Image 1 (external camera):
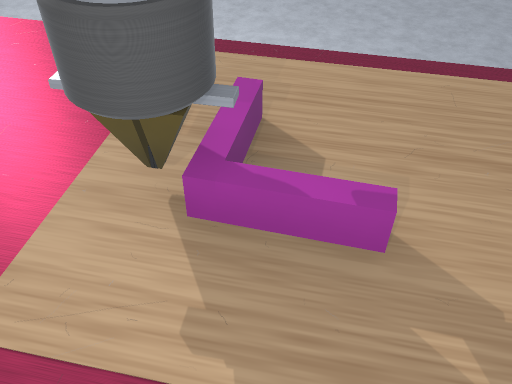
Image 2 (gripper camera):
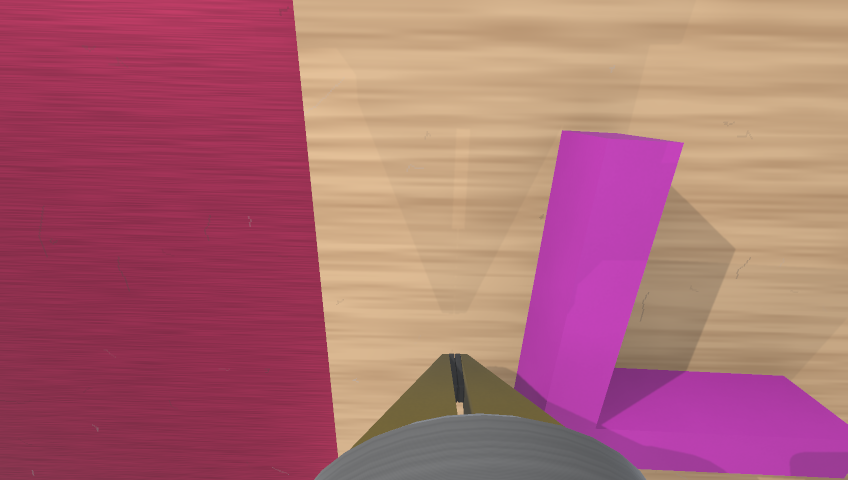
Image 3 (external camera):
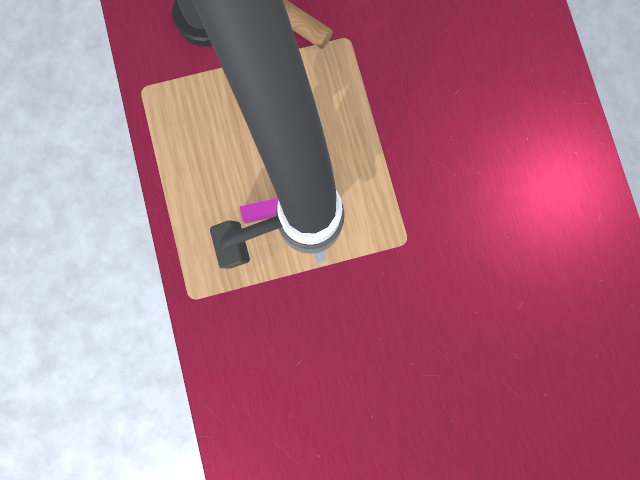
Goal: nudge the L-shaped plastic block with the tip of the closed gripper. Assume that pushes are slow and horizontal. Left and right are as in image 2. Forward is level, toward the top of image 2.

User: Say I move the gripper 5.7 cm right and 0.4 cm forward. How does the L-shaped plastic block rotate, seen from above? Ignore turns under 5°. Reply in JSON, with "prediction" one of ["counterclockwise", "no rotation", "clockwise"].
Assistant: {"prediction": "no rotation"}
